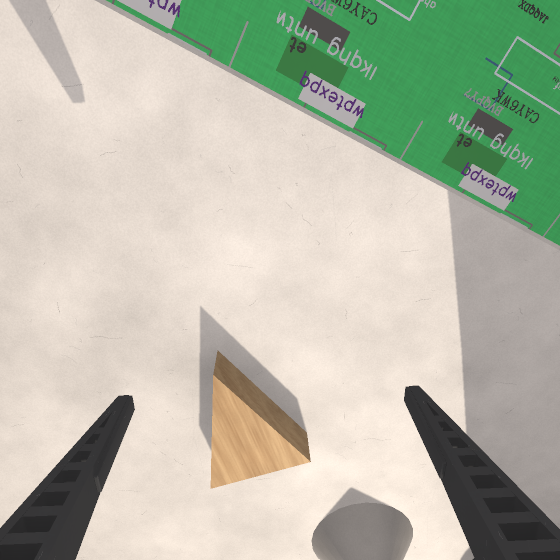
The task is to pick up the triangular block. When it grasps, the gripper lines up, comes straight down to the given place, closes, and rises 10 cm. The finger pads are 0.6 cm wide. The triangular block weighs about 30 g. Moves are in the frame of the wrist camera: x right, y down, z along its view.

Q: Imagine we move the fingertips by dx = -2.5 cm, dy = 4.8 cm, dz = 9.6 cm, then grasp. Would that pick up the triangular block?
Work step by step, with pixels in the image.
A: Open fingertips: (147, 438) and (315, 432)
Their height above the table: 0.8 cm
Way in: clear.
The fingers overlap it by 1.5 cm from their tips.
Width at the pads: 4.6 cm
Once gripped, the pads press on it about 20° from head-on.
Weight: about 30 g
Center of mass: (246, 429), 1.0 cm horizontally from the middle of where it's gripped
The pads can hold that.
Answer: Yes

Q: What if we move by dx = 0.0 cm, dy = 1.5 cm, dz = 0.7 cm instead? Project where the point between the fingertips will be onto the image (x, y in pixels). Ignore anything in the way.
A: (270, 432)

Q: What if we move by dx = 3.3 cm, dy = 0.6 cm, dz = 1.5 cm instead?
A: (353, 401)

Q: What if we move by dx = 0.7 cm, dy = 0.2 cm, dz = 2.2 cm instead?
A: (287, 387)

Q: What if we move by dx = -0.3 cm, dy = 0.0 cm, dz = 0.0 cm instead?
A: (262, 397)

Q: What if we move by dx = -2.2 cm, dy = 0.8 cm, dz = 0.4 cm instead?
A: (211, 415)

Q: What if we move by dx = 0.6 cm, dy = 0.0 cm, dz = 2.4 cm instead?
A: (285, 381)

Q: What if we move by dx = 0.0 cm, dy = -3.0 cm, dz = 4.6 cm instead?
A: (272, 305)
